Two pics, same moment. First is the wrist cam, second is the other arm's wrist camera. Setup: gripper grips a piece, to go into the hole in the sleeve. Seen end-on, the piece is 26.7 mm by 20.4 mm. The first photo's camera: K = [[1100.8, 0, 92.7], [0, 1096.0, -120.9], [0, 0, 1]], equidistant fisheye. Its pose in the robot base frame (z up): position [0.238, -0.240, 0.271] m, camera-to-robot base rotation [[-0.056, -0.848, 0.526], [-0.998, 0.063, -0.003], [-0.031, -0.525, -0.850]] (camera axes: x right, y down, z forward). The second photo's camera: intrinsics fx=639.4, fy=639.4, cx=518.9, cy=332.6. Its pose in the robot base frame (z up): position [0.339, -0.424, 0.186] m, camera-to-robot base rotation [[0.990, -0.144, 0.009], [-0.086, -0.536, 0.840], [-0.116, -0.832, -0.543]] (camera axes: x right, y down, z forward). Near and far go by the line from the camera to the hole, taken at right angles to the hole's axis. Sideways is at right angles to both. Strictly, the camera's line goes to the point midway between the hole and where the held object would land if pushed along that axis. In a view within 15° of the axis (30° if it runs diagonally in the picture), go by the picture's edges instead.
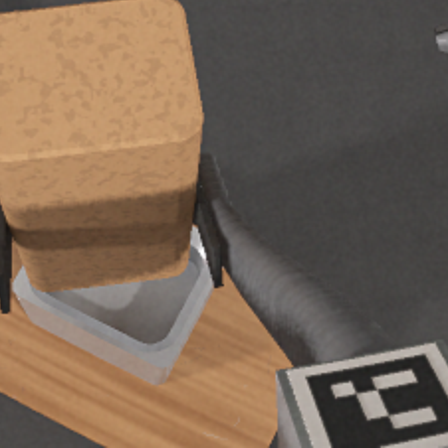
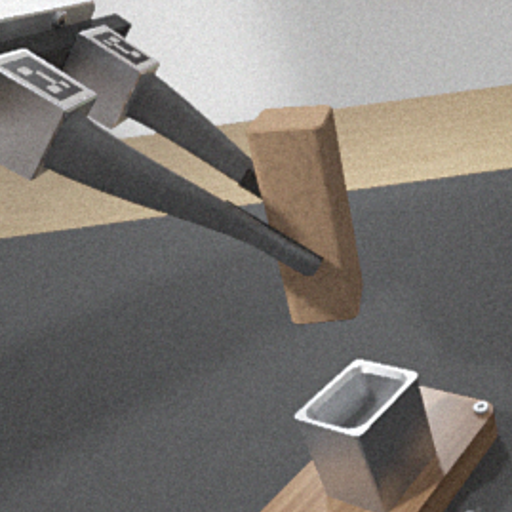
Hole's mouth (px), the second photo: [357, 394]
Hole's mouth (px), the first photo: [121, 269]
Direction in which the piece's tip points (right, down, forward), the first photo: [0.05, 0.60, 0.80]

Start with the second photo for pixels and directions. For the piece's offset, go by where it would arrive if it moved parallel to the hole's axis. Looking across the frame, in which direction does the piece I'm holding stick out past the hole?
To the right.

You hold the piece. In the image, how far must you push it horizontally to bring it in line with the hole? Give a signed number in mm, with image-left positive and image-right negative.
+0.6 mm
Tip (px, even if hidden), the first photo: [103, 229]
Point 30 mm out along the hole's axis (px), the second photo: [334, 323]

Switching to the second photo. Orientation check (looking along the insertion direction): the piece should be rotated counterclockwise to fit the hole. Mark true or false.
False

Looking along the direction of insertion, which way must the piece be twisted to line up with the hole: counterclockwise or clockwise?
clockwise
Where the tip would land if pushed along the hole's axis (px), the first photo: [107, 270]
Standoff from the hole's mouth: 36.6 mm
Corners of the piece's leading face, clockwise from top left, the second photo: [304, 286], [362, 281], [356, 319], [293, 325]
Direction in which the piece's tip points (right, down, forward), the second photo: [0.02, 0.85, 0.53]

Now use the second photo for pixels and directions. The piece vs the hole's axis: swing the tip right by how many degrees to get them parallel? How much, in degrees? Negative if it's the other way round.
5

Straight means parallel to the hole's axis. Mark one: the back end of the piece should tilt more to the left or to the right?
left
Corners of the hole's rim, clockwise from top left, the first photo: [84, 190], [211, 252], [159, 350], [30, 284]
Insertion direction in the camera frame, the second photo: [0.12, 0.83, 0.54]
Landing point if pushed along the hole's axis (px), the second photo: [358, 390]

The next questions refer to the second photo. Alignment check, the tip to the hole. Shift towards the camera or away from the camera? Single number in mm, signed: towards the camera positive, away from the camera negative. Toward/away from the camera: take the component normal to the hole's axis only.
2.7
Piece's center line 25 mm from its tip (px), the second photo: [314, 230]
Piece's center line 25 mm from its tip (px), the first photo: [96, 175]
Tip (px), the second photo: [329, 302]
